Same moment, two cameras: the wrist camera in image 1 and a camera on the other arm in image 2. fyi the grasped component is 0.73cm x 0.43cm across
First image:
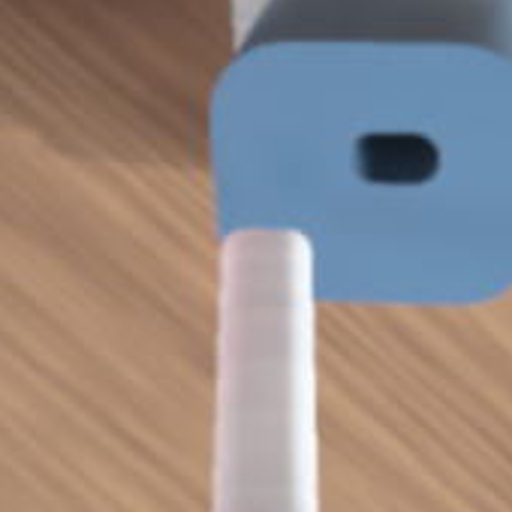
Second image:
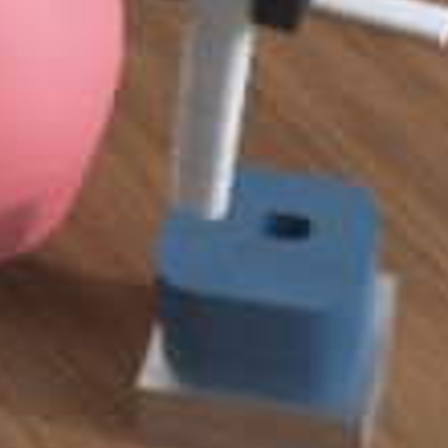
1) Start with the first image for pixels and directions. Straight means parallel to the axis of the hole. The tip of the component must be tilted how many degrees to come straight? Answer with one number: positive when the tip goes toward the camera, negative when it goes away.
-7°
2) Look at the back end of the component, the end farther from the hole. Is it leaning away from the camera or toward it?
Away
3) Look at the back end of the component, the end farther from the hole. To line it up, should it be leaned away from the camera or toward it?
Toward it
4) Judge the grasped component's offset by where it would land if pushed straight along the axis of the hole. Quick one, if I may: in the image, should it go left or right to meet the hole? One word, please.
right
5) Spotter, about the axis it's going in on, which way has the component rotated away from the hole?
Clockwise
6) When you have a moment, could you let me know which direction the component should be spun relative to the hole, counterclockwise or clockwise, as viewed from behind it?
Counterclockwise
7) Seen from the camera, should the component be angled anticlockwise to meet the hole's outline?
Yes
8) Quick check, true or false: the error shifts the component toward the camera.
False
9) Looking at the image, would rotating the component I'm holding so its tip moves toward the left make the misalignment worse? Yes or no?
Yes
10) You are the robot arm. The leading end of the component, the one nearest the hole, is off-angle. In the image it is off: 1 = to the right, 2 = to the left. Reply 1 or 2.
2
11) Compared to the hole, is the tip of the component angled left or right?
Left.
